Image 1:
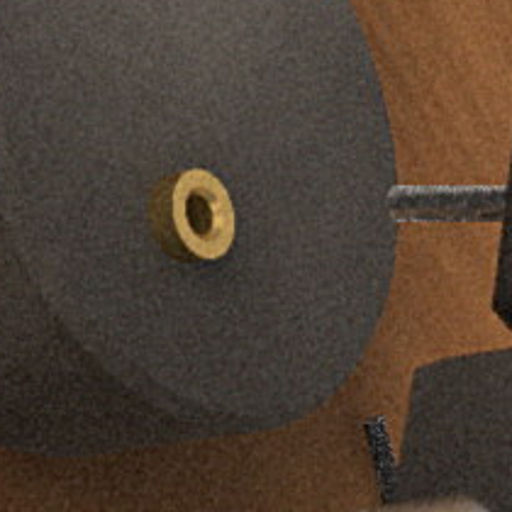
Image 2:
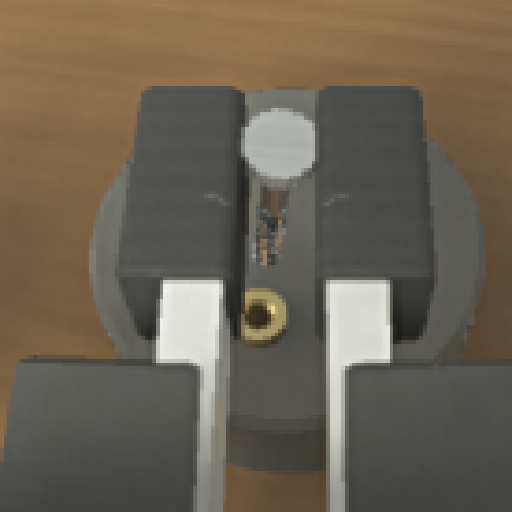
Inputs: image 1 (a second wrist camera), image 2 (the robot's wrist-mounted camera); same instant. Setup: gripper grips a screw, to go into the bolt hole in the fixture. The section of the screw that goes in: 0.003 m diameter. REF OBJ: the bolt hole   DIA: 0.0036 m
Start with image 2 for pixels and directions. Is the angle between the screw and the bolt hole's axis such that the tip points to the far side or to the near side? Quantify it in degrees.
far side, 9 deg
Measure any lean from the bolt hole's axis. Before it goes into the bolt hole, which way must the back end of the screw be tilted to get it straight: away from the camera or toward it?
The back end must be tilted 9° away from the camera.
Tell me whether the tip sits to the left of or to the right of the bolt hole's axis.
right
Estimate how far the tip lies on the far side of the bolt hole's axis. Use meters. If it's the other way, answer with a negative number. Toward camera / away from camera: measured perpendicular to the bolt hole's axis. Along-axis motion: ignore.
-0.001
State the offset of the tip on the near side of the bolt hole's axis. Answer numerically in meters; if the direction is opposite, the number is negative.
0.001
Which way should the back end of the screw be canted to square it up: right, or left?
It should be canted left.
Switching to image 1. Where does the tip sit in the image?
[395, 203]
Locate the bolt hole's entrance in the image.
[204, 213]
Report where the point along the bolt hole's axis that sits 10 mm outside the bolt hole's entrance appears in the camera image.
[309, 192]
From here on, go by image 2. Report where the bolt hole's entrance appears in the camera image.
[258, 314]
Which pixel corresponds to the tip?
[266, 255]
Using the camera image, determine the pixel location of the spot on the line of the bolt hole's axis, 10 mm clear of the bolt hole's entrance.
[253, 276]
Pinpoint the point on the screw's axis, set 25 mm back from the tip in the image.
[279, 151]
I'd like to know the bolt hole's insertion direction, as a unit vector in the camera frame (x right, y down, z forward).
[0.00, 0.59, 0.81]
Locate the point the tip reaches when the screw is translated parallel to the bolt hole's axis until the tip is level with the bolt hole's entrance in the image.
[273, 321]
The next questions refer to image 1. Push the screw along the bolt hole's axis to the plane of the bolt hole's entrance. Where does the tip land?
[216, 238]
